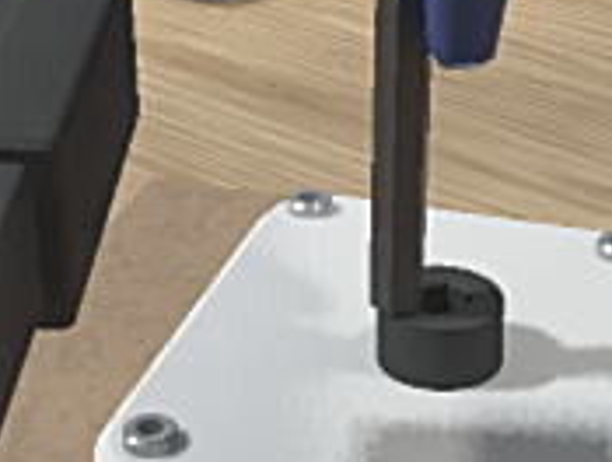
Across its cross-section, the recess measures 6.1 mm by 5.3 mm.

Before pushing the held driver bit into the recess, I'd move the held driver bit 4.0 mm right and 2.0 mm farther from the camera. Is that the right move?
Yes. It's already straight, so go ahead.
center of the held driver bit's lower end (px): [396, 303]
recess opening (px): [440, 296]
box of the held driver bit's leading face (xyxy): [369, 290, 422, 317]
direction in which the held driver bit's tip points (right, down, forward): [0.00, 0.95, 0.30]
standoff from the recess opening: 0.2 mm
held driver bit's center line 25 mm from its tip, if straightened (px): [398, 48]
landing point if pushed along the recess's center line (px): [396, 305]
